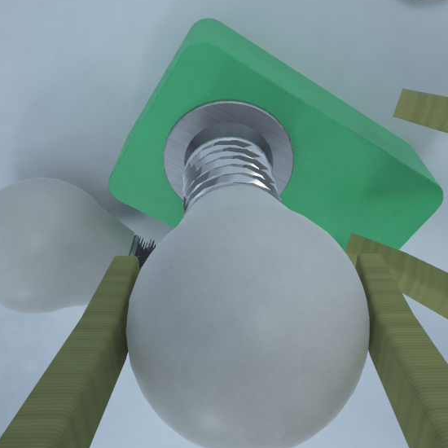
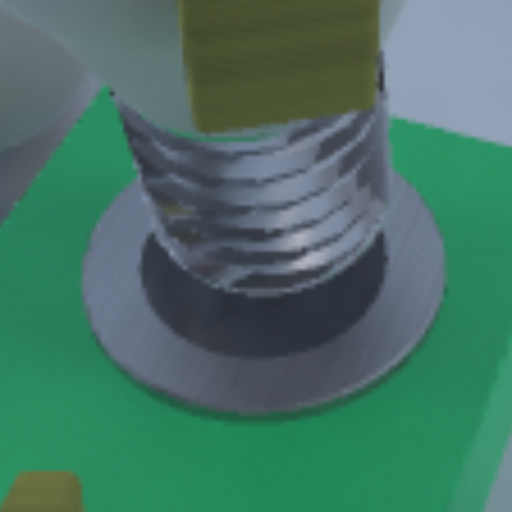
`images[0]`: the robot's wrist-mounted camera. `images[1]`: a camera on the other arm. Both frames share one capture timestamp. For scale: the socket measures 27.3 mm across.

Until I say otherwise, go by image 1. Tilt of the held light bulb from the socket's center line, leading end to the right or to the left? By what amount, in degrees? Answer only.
left, 5.2°
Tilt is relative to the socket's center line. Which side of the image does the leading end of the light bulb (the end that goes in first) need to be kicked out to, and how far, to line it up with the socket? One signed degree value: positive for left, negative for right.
-5.2°
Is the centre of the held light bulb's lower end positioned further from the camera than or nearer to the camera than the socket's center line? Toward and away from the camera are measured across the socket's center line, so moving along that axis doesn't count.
nearer
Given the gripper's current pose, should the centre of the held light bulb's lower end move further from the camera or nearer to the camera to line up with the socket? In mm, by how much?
further, 1.4 mm
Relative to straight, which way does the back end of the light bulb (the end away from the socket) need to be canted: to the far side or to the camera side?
Camera side
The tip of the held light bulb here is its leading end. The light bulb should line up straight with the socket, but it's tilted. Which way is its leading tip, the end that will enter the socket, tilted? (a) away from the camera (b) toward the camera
b
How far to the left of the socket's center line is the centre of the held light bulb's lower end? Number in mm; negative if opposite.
0.4
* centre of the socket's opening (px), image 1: (228, 163)
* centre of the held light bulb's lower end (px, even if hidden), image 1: (227, 173)
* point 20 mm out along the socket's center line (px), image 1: (228, 197)
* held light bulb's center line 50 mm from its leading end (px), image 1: (245, 301)
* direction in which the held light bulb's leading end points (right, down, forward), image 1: [-0.13, -0.53, 0.84]
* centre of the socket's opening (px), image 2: (264, 258)
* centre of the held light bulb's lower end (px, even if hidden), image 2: (271, 198)
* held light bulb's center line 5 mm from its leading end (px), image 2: (266, 169)
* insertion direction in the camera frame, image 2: [0.00, 0.64, 0.77]
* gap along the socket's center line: 9.0 mm
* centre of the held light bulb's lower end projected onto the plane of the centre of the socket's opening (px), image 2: (276, 253)
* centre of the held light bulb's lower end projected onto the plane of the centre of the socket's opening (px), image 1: (227, 159)
